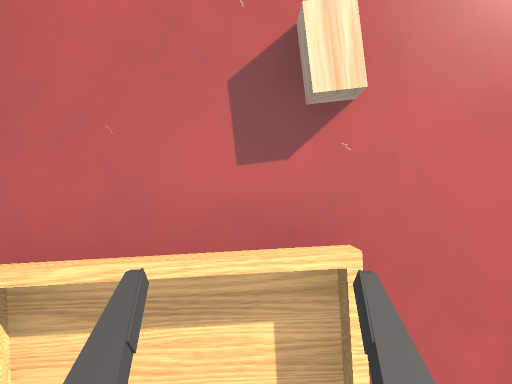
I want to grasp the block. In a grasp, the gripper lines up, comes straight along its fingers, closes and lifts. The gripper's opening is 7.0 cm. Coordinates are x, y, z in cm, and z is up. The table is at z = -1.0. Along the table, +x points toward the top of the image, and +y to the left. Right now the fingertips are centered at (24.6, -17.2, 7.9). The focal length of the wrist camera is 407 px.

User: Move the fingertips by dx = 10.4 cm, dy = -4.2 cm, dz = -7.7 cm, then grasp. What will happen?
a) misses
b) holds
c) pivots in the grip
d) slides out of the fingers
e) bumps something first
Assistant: b
